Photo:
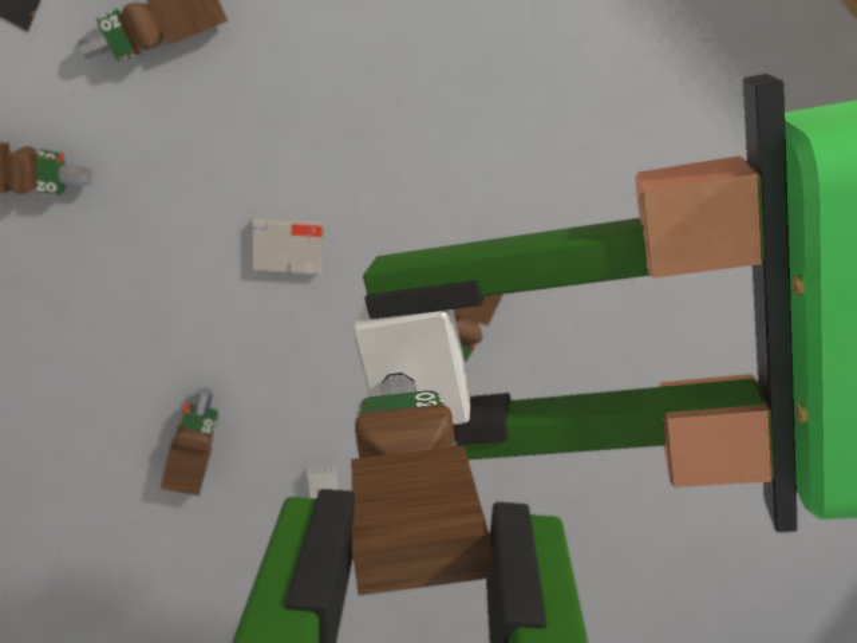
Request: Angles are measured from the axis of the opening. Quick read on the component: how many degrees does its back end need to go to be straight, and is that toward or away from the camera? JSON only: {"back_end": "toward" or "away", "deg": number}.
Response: {"back_end": "away", "deg": 4}
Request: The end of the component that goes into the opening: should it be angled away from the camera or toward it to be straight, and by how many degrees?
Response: Toward the camera, 4°
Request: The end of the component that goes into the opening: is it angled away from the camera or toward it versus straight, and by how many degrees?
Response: Away from the camera, 4°
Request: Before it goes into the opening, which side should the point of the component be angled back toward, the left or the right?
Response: It should be angled back toward the right.
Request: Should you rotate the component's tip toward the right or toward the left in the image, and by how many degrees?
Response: Toward the right, 9°
